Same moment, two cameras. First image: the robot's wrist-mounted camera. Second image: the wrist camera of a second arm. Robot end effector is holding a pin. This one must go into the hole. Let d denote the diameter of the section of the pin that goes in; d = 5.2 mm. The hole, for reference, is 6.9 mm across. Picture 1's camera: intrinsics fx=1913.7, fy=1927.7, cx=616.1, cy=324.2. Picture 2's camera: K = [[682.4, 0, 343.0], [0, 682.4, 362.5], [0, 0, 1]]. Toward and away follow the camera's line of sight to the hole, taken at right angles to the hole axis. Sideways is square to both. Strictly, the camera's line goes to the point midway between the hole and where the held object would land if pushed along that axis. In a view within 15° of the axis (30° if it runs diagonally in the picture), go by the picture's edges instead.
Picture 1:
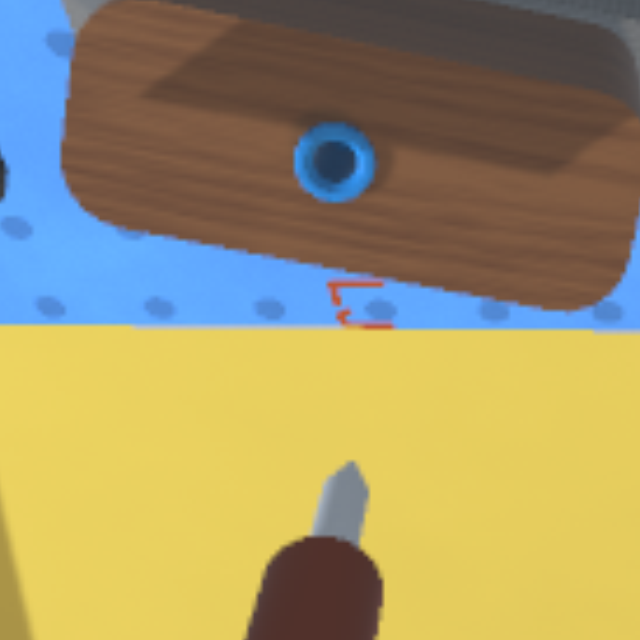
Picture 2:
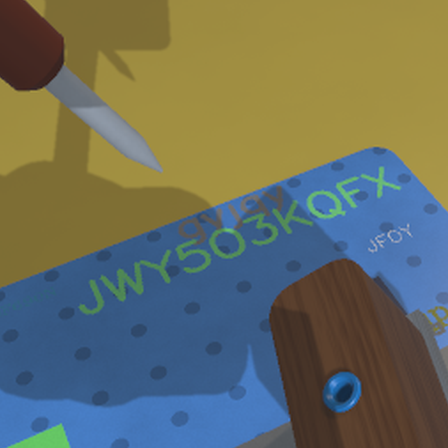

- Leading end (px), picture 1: x=352, y=463
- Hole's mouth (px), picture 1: x=334, y=163
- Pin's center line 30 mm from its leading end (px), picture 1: x=323, y=588
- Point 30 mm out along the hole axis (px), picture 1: x=310, y=223
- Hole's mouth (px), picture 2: x=340, y=390
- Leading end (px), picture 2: x=161, y=171
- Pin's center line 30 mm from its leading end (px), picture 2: x=39, y=63
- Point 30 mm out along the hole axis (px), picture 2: x=284, y=349
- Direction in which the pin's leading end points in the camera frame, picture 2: [0.48, 0.39, 0.78]
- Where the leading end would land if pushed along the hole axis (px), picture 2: x=355, y=342
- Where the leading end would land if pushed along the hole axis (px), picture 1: x=407, y=233
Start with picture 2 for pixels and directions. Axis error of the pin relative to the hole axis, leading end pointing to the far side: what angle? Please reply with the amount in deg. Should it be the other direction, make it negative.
0
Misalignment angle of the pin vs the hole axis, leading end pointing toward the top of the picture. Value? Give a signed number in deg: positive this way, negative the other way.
0
